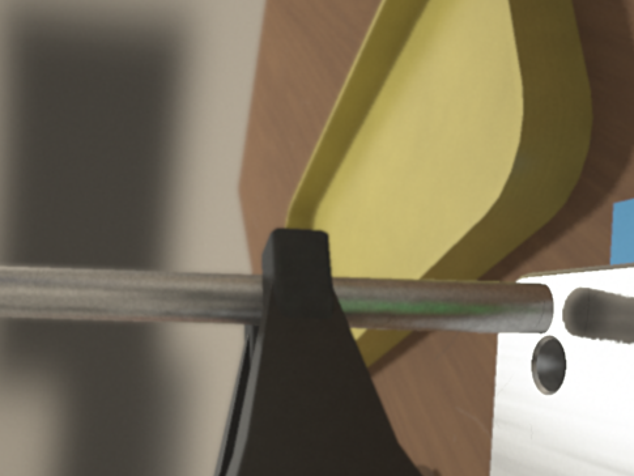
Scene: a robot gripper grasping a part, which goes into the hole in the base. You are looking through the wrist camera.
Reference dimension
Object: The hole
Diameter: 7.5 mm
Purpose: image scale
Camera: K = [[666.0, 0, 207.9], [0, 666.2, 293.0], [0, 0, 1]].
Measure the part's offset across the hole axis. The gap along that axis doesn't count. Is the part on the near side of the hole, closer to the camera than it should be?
Yes
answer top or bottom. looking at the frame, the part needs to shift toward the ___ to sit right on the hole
bottom
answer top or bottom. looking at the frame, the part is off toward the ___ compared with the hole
top
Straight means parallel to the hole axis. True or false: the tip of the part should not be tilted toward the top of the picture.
True
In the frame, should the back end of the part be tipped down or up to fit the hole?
up
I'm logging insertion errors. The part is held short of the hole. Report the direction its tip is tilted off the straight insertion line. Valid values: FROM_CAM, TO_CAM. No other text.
TO_CAM
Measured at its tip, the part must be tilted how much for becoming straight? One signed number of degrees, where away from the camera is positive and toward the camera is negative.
+6°
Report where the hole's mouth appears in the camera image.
(548, 364)
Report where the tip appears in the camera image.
(542, 308)
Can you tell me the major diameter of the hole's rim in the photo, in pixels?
53
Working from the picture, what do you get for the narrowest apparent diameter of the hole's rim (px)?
31
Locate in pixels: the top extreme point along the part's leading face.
(542, 282)
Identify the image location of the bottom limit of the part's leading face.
(541, 334)
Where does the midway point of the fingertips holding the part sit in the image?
(281, 268)
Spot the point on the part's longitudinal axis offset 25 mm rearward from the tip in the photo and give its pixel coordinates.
(358, 302)
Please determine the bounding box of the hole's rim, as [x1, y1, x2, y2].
[532, 338, 564, 391]
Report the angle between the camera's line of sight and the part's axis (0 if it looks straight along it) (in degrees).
65
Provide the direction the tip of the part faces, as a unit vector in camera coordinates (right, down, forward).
[1.00, 0.03, -0.02]
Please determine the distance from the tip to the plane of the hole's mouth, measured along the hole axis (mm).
3
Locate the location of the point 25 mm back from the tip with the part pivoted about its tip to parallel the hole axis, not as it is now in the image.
(364, 293)
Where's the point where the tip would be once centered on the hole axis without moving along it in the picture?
(526, 363)
